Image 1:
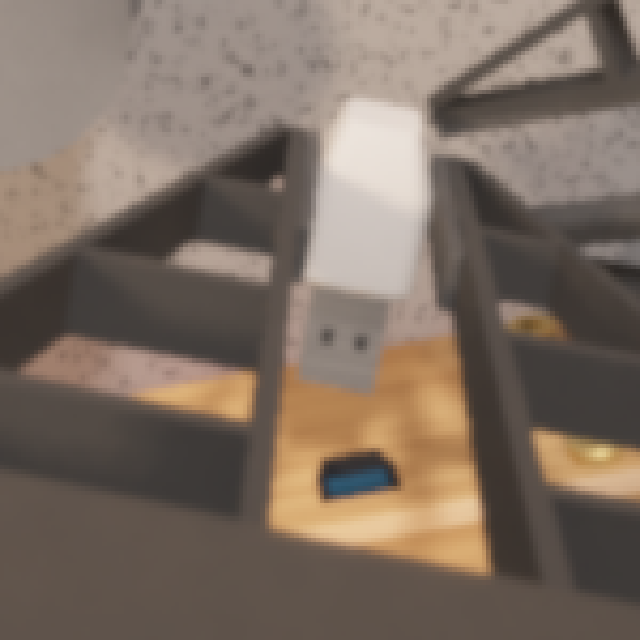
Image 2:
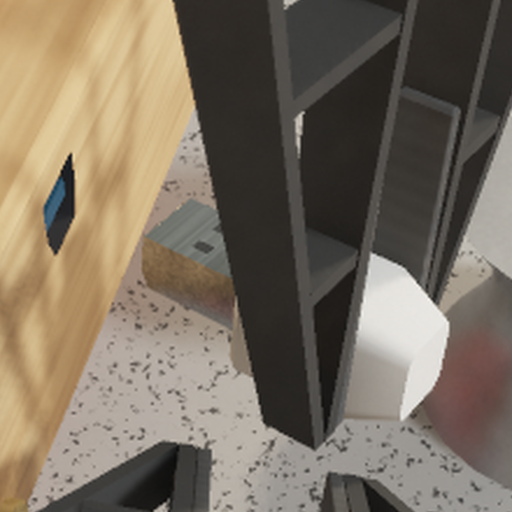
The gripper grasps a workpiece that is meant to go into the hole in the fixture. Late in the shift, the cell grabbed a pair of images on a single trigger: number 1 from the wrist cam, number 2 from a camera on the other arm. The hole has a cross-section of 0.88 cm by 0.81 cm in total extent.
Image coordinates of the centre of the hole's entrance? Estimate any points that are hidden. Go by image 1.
[355, 473]
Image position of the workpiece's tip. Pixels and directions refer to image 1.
[334, 372]
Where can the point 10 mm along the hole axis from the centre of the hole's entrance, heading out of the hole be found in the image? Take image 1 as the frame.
[341, 391]
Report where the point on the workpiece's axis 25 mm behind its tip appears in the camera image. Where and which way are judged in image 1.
[376, 154]
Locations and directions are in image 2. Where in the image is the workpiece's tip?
[163, 244]
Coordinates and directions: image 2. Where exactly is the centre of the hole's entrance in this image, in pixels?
[61, 208]
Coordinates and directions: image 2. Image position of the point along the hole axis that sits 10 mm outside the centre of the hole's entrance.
[156, 223]
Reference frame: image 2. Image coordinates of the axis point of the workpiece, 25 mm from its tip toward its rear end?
[383, 351]
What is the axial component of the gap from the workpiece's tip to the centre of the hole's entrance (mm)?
10.5 mm
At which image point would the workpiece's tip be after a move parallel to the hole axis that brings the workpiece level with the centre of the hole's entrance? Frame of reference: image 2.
[65, 228]
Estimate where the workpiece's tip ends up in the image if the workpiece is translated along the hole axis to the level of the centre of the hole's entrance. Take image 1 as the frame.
[350, 457]
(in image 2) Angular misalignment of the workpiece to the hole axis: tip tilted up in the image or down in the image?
Up
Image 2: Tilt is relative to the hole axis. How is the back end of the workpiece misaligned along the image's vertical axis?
Tilted down
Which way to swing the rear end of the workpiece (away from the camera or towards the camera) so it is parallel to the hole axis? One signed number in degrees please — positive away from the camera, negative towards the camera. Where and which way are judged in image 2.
13
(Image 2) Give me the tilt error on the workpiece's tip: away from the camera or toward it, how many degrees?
Away from the camera, 13°
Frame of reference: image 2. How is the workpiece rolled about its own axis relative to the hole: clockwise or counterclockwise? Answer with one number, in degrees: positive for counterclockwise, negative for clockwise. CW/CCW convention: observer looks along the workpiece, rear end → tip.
-9
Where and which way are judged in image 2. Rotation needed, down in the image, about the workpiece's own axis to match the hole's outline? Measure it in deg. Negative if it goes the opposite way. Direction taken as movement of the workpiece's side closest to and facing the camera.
9
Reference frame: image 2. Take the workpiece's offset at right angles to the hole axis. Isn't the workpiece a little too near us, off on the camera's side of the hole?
No
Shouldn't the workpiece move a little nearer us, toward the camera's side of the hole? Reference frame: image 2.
Yes
